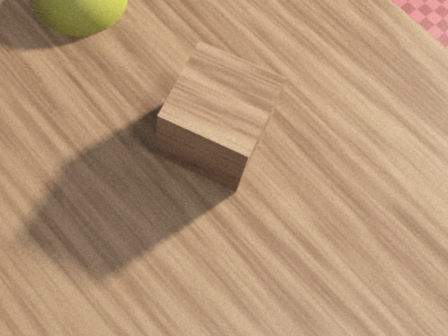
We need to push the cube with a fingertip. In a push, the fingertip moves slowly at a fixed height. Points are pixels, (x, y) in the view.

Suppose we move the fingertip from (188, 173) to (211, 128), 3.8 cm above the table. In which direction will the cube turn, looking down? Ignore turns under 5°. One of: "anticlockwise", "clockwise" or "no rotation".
no rotation
